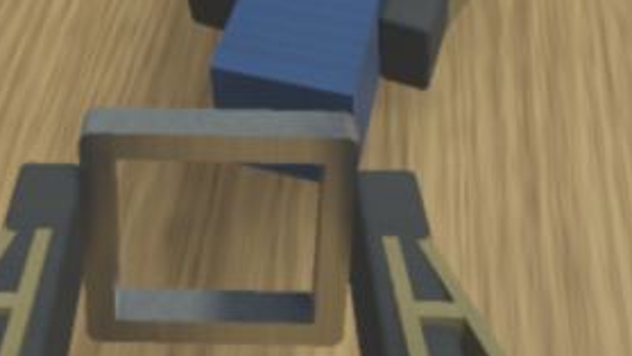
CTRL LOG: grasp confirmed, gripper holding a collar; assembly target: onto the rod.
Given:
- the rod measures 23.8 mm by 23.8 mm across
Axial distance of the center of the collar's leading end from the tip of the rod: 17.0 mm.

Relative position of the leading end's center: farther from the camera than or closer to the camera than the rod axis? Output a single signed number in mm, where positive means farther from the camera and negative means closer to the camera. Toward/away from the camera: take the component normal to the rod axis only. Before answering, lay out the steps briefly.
Leading end at (217, 214), rod at (282, 129)
Gap along the axis ≈ 17.0 mm
Pushed straight on, it lands at (249, 125)
Its miss has a component of 7.9 px farther from the camera
Scale that way ≈ 3.67 px/mm
Offset = 7.9 / 3.67 = 2.2 mm
Final answer: +2.2
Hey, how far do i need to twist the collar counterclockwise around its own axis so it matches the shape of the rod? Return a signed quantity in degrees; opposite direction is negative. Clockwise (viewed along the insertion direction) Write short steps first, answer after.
Across its leading end, its midline runs from (88, 212) to (346, 217)
Matched to the rod, that would run from (88, 218) to (346, 211)
So it's rolled about 4° clockwise
Final answer: +4
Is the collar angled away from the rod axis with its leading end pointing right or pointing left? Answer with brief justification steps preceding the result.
Leading end at (217, 214)
10 mm back along its center line: (216, 268)
If it were straight, that would be at (195, 276)
The difference has a component of 17.6 px right
At about 7.05 px/mm, that's 17.6 / 7.05 = 2.5 mm
Its tail end leans asin(2.5 / 10) = 14° that way, so its leading end points left
Final answer: left
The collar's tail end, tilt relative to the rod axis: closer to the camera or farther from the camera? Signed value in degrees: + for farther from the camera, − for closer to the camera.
-17
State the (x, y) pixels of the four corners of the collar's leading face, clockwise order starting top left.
(83, 105), (355, 110), (338, 314), (92, 309)
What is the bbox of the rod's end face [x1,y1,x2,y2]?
[209, 66, 353, 191]
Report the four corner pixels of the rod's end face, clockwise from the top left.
(209, 66), (353, 95), (353, 191), (220, 159)
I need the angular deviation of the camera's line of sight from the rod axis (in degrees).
54
